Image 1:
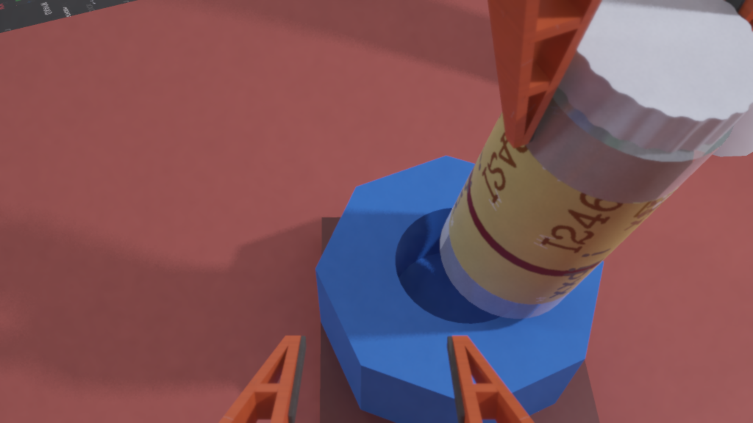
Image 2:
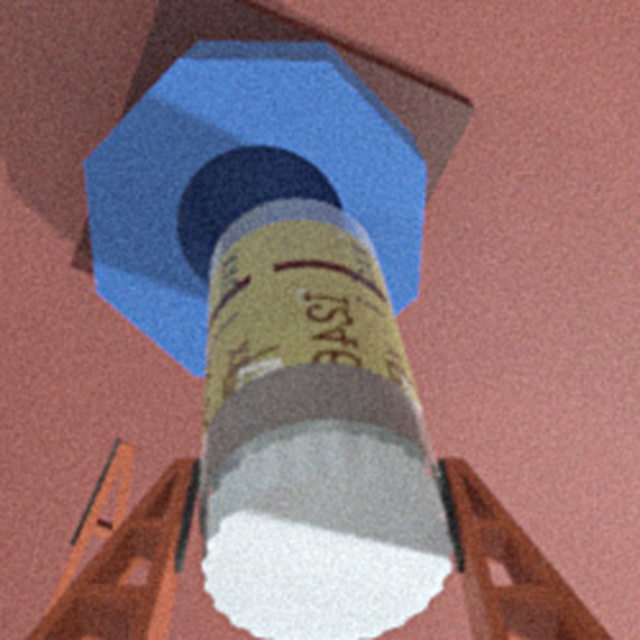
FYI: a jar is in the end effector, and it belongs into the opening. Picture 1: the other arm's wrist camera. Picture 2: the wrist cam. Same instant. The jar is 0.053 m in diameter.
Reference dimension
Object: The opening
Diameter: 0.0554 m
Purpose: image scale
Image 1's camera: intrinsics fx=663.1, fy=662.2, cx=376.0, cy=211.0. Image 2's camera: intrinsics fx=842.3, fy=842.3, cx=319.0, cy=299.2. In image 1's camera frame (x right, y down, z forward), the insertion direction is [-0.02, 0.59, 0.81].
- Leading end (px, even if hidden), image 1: [505, 256]
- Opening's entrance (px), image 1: [463, 262]
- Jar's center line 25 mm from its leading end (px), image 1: [527, 225]
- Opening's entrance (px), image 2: [261, 228]
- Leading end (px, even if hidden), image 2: [294, 271]
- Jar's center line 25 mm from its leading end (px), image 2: [299, 314]
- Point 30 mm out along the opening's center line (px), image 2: [254, 261]
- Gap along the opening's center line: 12 mm
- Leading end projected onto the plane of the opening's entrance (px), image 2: [295, 258]
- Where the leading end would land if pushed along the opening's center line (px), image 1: [499, 272]

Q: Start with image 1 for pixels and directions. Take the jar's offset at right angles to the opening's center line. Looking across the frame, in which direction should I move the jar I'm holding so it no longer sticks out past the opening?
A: To the left.

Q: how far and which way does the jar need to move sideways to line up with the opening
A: 15 mm left

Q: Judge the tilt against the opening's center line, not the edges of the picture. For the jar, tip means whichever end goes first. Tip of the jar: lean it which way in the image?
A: Right

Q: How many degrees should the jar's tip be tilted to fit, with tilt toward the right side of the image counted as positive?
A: 9°

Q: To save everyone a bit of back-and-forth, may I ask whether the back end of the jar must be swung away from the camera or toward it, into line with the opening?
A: Away

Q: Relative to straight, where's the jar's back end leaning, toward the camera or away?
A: It's leaning toward the camera.

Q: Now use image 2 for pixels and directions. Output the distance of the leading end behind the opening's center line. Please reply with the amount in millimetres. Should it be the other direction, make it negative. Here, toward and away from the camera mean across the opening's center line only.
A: 9

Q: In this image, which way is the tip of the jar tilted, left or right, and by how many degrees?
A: Left, 6 degrees

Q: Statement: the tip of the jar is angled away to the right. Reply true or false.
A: false

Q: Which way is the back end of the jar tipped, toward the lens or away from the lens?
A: Away from the lens

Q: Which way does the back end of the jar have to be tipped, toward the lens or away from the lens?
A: Toward the lens
